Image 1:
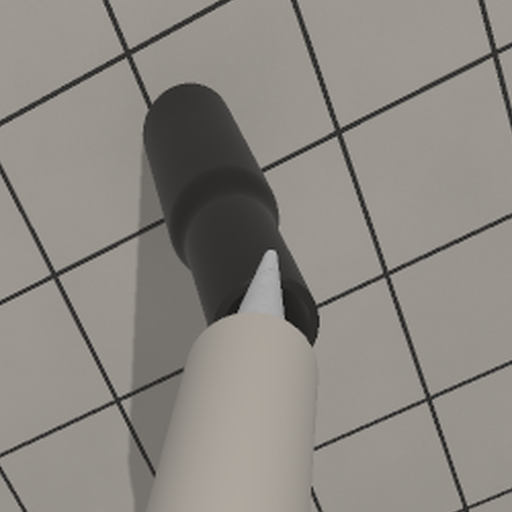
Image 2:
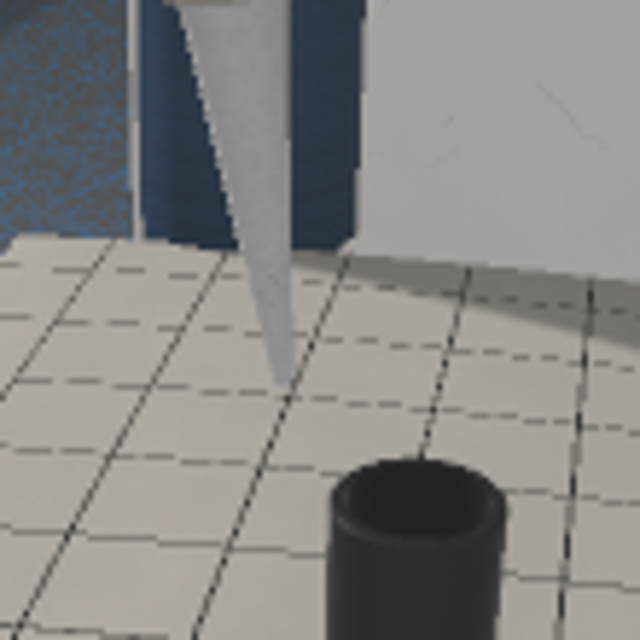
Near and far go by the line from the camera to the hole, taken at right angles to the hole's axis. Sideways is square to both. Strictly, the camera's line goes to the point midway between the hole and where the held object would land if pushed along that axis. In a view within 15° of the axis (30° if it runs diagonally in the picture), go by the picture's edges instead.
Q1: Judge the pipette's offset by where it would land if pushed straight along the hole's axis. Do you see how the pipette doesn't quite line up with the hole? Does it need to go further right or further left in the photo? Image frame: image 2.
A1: It needs to go further right.
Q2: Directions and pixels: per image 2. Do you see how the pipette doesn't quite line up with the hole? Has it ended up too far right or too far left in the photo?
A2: It's ended up too far left.
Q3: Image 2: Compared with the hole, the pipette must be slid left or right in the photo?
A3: Right
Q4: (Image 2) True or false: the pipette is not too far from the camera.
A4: False
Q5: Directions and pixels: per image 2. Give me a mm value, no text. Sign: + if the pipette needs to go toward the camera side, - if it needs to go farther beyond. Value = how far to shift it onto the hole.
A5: 6
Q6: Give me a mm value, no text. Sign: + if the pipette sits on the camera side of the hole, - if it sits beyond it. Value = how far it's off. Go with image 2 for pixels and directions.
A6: -6
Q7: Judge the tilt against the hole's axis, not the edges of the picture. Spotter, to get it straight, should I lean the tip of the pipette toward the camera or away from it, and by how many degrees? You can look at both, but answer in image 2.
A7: Toward the camera, 10°
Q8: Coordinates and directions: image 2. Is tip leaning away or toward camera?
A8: away
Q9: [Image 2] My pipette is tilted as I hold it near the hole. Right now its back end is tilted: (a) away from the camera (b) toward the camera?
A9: b
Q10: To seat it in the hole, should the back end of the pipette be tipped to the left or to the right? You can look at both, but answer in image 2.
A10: right
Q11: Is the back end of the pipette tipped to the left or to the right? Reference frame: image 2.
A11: left
